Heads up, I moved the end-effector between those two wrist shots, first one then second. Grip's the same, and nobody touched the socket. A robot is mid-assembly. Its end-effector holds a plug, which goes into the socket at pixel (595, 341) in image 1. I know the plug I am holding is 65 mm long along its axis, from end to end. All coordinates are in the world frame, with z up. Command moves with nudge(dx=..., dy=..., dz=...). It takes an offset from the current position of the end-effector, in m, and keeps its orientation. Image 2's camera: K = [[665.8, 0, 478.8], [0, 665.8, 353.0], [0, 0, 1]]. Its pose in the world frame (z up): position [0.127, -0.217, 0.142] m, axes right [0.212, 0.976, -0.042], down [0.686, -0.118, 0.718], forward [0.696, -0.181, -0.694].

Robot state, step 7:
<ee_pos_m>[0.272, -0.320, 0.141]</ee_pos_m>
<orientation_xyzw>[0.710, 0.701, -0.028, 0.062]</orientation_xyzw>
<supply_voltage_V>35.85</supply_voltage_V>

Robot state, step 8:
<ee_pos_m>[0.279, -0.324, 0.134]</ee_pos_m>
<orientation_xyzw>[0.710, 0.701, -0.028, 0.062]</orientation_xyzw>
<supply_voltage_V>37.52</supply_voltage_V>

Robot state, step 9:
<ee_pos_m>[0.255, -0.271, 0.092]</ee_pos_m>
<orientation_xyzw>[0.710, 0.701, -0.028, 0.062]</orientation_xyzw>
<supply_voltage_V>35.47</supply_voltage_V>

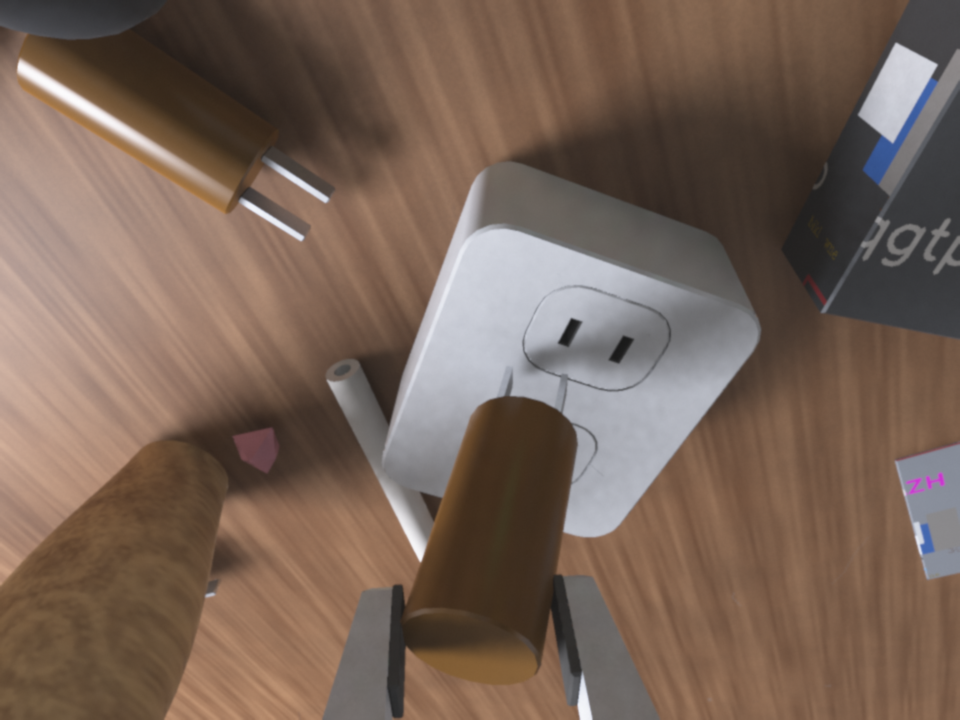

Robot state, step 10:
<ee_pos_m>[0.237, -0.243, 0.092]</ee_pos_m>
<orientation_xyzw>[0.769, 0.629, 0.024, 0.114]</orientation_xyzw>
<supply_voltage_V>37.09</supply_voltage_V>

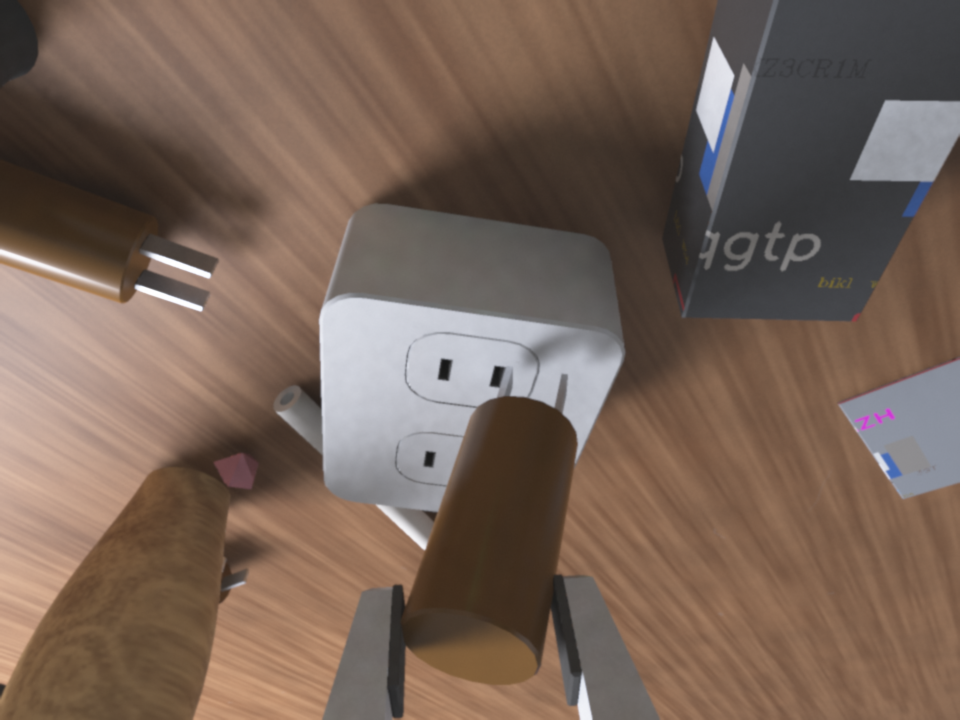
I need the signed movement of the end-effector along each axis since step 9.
[-0.018, 0.028, 0.000]
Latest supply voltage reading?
37.09 V
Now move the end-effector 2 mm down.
nudge(dx=0.000, dy=0.000, dz=-0.002)
